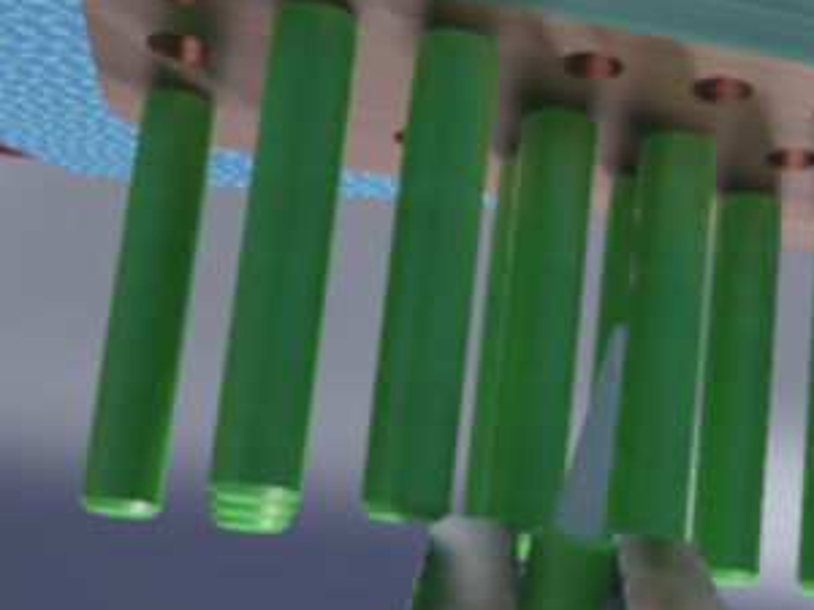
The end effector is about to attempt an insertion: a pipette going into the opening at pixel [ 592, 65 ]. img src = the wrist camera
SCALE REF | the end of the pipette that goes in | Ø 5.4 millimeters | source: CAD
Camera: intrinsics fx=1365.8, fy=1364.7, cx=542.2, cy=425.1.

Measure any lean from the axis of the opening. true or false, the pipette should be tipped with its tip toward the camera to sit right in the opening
false

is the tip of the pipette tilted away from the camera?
no

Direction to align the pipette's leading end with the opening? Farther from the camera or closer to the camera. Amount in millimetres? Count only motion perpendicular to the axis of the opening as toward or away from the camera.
2 mm farther

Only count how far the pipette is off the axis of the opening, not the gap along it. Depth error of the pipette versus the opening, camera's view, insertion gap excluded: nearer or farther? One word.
nearer

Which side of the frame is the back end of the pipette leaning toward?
Left

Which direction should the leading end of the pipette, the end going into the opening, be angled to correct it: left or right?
left
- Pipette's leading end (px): (620, 326)
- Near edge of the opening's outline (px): (593, 51)
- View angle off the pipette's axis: 86 degrees
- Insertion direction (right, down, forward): [0.09, -0.98, 0.18]
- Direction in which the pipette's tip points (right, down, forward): [0.21, -0.98, -0.02]
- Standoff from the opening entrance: 29 mm
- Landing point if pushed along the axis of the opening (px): (643, 60)
